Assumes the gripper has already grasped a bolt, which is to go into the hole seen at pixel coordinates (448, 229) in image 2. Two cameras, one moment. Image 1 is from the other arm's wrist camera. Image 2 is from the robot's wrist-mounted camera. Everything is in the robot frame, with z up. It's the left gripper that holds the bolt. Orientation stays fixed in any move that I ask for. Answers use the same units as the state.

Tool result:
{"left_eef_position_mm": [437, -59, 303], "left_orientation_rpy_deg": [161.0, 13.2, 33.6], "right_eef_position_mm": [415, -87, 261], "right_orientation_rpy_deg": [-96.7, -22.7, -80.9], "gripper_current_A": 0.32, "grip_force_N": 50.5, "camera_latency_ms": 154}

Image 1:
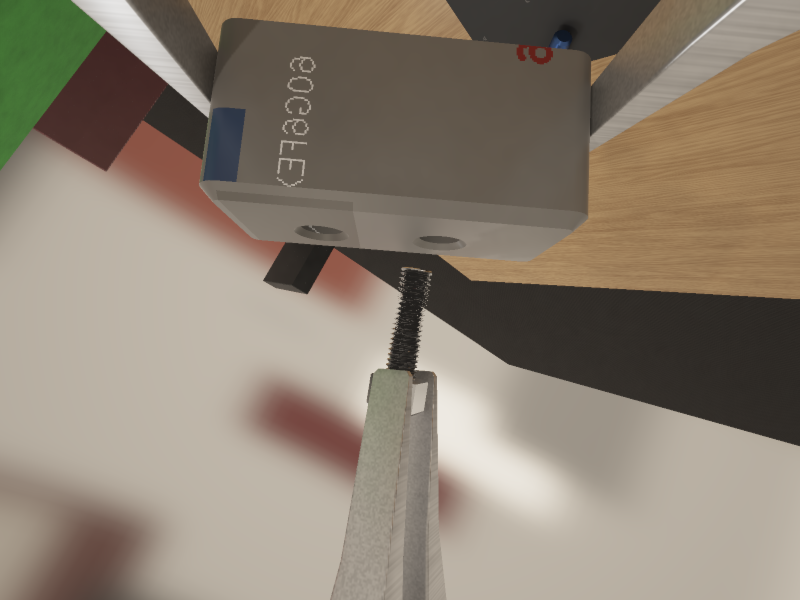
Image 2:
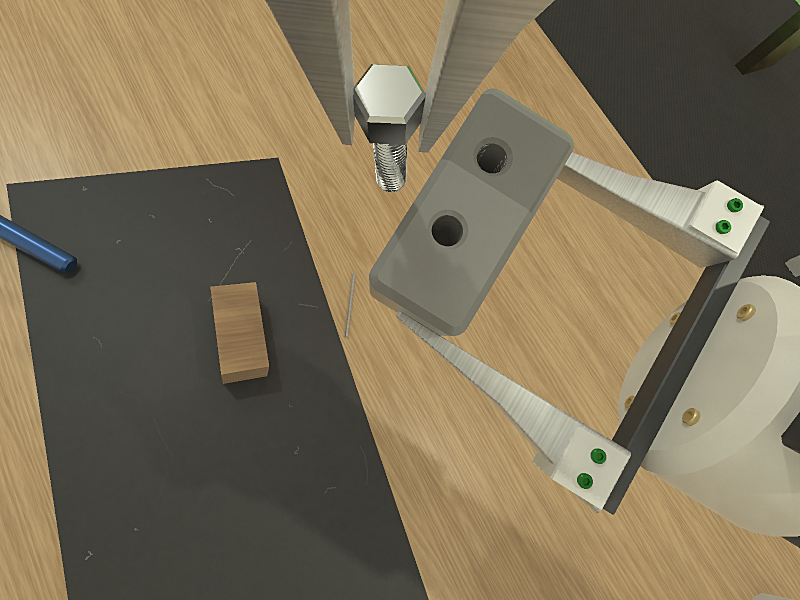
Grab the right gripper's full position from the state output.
[415, -87, 261]
